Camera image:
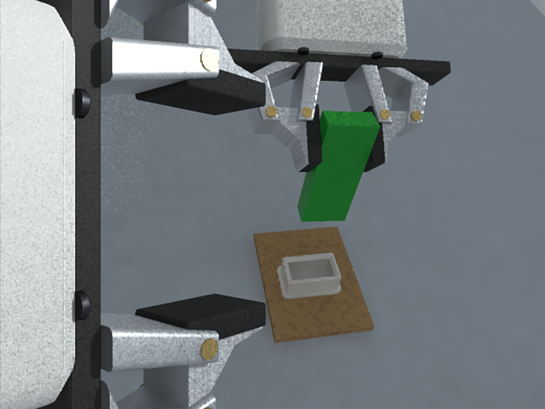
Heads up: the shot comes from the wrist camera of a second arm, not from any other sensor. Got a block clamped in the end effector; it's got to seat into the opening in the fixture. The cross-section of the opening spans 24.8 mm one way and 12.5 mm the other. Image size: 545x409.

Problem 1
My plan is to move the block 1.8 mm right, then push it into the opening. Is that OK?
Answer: Not yet. Swing the block's tail end 3.2° left, pivoting on its tip. Then make that move, and push it straight in.
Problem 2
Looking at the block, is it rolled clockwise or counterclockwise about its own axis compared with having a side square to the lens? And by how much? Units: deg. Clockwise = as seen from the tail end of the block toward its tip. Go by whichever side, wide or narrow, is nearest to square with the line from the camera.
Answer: counterclockwise, 26.2°
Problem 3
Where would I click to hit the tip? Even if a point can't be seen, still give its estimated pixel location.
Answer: [320, 214]
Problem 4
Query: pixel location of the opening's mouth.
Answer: [311, 267]
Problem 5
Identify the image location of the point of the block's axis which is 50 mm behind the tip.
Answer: [346, 133]
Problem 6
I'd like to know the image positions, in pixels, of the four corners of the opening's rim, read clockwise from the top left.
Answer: [288, 260], [329, 256], [335, 274], [292, 278]
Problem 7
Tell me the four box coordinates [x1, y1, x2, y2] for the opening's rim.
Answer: [288, 256, 335, 278]
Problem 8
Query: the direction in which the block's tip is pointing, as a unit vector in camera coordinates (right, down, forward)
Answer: [-0.14, 0.70, 0.70]
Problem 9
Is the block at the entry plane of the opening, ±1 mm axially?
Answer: no
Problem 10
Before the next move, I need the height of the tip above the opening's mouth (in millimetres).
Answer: 42.8 mm
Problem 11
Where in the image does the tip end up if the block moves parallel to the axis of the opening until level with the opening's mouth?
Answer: [308, 265]
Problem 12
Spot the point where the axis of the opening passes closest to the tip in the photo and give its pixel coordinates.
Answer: [323, 216]
